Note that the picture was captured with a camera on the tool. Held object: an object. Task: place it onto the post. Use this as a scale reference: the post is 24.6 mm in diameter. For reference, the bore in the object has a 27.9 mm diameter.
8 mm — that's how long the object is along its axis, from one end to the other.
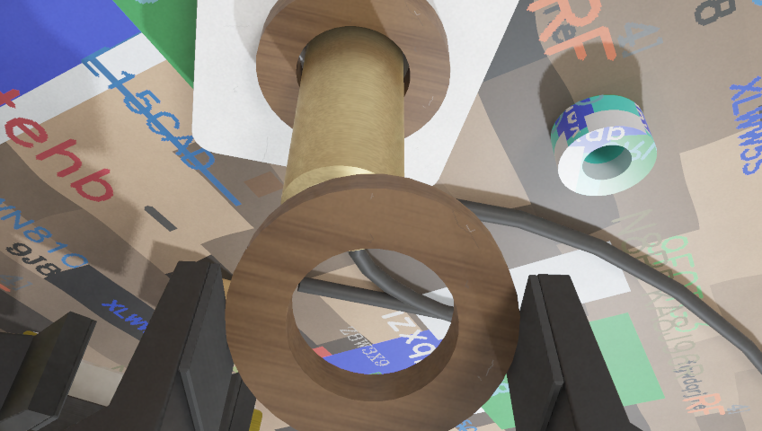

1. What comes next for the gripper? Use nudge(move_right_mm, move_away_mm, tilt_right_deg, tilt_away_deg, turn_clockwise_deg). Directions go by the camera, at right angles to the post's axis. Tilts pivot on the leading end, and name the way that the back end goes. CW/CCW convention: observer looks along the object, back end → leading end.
nudge(-6.5, 1.8, 1, 28, 0)

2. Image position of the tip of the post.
[342, 217]

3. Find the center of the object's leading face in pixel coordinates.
[373, 305]

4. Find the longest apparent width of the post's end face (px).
106 px

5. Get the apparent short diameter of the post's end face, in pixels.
70 px

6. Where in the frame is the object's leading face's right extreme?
[509, 313]

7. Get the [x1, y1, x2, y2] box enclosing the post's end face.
[289, 180, 394, 251]

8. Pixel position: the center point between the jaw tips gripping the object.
[372, 317]

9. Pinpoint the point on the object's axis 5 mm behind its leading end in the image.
[372, 319]

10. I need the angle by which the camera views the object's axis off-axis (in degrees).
28 deg

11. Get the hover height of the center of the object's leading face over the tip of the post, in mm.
21.4 mm

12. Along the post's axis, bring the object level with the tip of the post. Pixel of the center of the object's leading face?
[375, 213]

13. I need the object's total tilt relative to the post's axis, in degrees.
28 deg
